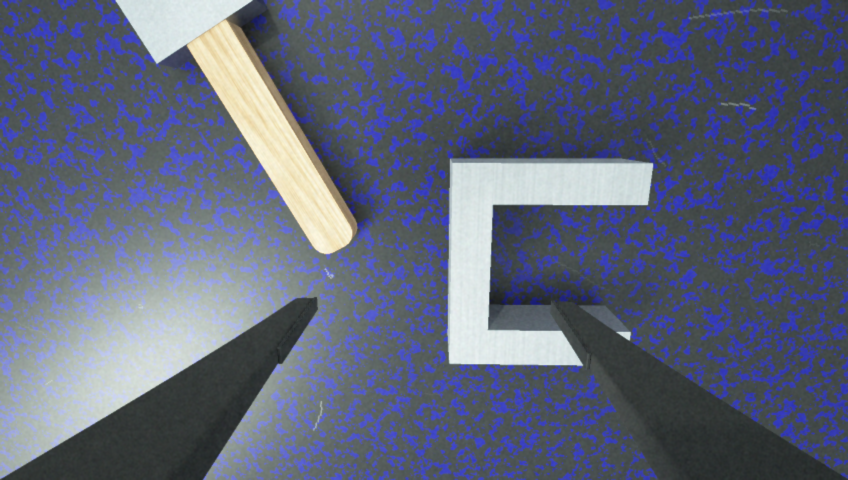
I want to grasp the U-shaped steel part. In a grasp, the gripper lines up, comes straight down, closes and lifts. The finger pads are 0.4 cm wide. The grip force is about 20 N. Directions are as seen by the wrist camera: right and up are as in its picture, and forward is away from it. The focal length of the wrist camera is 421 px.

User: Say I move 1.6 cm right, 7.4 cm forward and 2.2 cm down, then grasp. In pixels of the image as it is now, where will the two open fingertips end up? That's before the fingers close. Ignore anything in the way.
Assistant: (392, 325) and (536, 328)

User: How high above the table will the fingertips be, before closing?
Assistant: 0.0 cm

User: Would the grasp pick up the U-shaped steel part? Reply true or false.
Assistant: false
